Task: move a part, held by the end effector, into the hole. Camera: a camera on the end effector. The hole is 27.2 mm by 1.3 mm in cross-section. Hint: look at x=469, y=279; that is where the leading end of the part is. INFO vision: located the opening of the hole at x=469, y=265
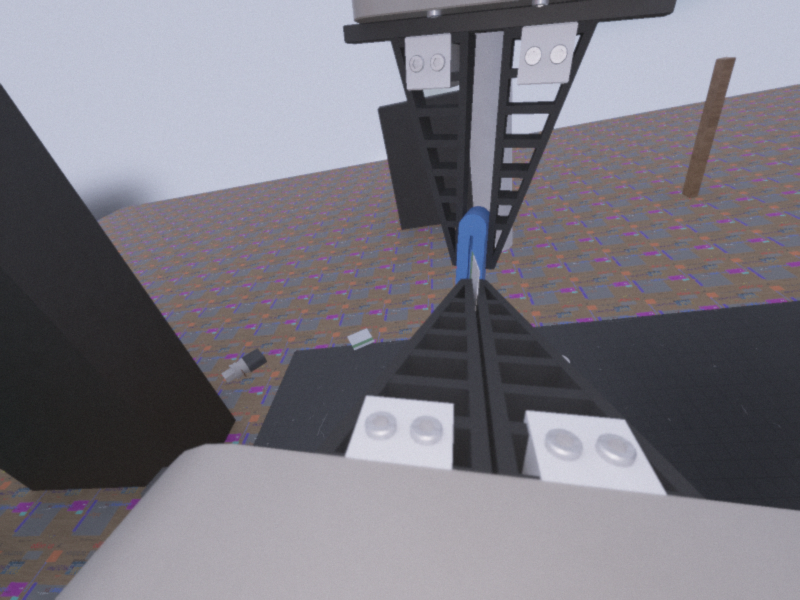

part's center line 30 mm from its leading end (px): x=475, y=306
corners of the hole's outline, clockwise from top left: x=469, y=236, x=472, y=236, x=468, y=292, x=465, y=292
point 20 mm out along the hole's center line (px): x=461, y=281
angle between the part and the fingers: 5 degrees
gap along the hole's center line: 13.0 mm
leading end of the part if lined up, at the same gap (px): x=464, y=275
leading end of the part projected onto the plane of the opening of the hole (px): x=473, y=269

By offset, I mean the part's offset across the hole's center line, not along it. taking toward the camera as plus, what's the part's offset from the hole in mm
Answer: -0.9 mm

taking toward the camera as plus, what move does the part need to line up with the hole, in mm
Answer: +0.9 mm

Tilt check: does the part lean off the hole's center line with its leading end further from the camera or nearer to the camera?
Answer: further

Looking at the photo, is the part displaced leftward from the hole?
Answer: No

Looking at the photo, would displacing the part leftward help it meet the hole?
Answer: Yes

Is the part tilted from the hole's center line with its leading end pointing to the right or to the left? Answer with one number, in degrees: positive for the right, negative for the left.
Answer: -11

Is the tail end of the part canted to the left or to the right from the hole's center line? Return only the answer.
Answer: right
